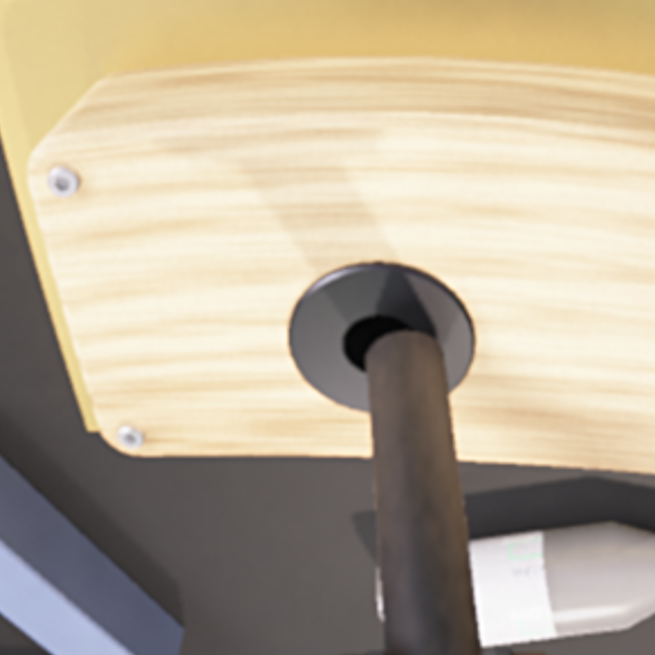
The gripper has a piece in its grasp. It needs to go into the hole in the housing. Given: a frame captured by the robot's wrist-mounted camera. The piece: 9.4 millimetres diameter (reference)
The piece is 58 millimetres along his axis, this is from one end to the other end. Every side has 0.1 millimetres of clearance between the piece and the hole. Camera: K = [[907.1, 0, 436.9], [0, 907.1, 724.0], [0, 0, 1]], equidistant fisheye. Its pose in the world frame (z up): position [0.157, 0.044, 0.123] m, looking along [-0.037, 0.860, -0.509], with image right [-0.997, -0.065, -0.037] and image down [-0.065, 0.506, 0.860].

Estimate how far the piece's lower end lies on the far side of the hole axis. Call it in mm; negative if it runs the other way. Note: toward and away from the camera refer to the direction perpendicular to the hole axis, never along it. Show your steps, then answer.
Leading end at (405, 360), hole at (380, 346)
Gap along the axis ≈ 3.1 mm
Pushed straight in, it lands at (406, 345)
Its miss has a component of 3.6 px toward the camera
Scale that way ≈ 6.42 px/mm
Offset = 3.6 / 6.42 = 0.6 mm
=> -0.6
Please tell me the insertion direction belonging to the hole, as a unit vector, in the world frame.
[0.00, 0.00, -1.00]
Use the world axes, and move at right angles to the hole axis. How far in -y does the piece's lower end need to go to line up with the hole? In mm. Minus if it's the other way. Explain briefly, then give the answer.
Move right ≈ -3.2 mm, along [-1.00, 0.07, 0.00]
Move away from the camera ≈ 0.6 mm, along [0.07, 1.00, 0.00]
y: -3.2 × 0.07 + 0.6 × 1.0 = 0.4 mm
=> -0.4
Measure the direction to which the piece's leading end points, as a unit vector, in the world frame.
[0.13, -0.11, -0.98]
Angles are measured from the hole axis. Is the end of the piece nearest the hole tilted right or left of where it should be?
left
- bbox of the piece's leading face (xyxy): [366, 331, 444, 387]
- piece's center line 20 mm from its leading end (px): (417, 486)
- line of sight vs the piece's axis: 43°
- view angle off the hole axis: 36°
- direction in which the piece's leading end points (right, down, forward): [-0.09, -0.91, 0.40]
